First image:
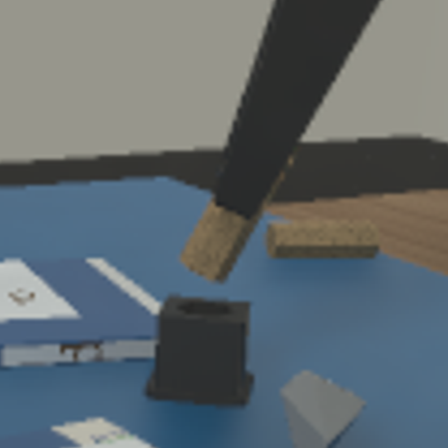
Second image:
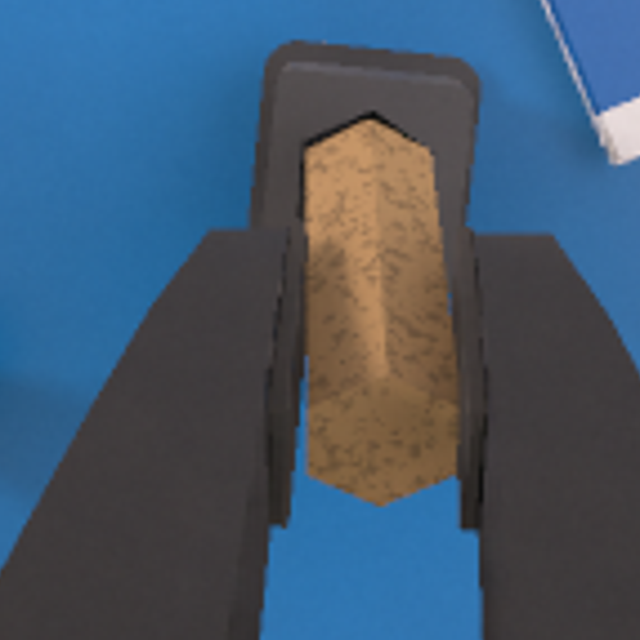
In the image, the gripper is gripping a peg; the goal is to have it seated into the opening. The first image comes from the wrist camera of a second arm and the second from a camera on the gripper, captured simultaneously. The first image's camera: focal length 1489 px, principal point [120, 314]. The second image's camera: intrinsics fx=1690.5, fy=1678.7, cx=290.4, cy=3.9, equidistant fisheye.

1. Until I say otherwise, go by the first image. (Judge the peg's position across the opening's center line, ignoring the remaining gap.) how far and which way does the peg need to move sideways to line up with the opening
1 mm right

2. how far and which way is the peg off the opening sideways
1 mm left

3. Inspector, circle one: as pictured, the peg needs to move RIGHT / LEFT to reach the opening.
Right

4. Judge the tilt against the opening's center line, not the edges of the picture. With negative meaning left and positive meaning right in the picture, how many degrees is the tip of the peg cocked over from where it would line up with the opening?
-24.7°

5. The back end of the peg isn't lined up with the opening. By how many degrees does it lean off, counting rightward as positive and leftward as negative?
+24.7°

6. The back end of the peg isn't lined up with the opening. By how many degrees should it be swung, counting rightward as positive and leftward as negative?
-24.7°
